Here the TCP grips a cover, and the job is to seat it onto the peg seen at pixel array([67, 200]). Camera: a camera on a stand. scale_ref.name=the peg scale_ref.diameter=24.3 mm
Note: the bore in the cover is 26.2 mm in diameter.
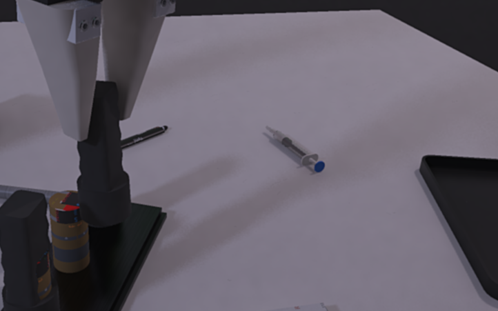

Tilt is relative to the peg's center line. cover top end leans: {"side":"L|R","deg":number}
{"side":"L","deg":3}

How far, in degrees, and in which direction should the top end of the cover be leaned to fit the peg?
3° to the right

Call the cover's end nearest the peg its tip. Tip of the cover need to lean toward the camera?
No

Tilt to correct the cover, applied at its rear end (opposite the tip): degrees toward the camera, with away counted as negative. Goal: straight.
2°

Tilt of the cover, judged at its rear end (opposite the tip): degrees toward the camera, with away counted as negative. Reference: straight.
-2°

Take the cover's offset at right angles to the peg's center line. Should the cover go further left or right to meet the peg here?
left

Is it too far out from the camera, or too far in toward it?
Too far in toward the camera, 19 mm.

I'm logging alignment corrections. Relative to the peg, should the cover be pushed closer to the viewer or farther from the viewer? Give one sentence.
It should be pushed farther from the viewer.
